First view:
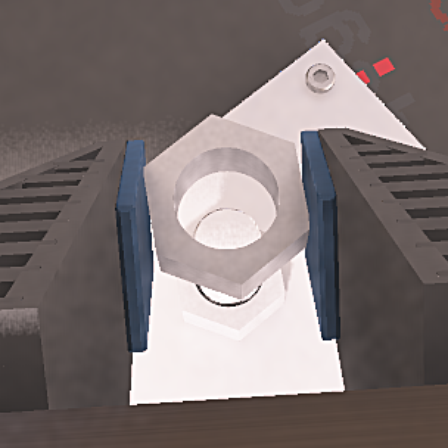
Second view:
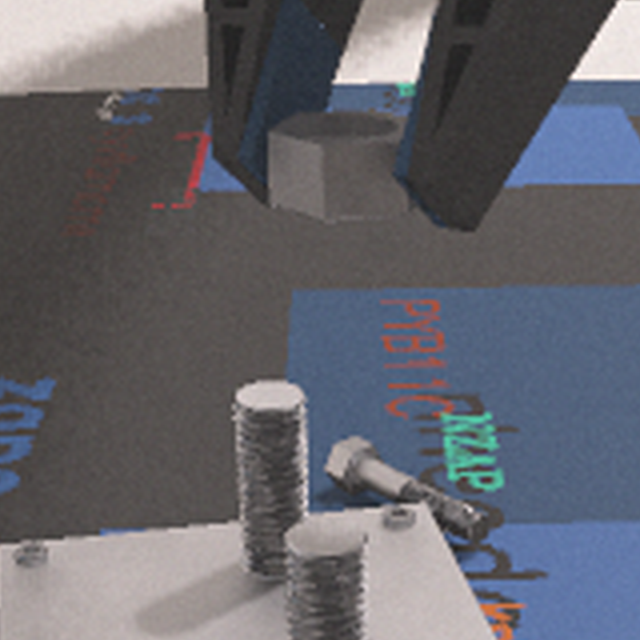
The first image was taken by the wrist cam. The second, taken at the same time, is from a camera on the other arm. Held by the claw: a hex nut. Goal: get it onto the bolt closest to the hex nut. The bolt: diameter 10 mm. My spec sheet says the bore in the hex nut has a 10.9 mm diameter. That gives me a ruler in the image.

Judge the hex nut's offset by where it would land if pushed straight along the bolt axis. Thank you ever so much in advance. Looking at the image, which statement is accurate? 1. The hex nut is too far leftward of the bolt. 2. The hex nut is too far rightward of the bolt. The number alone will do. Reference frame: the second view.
2
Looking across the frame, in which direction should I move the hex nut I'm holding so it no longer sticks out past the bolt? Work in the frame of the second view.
To the left.
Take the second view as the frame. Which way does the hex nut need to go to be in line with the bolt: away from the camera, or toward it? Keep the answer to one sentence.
It needs to go toward the camera.
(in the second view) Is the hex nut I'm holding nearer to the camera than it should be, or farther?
It's farther than it should be.
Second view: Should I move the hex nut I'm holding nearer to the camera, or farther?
I should move it nearer.
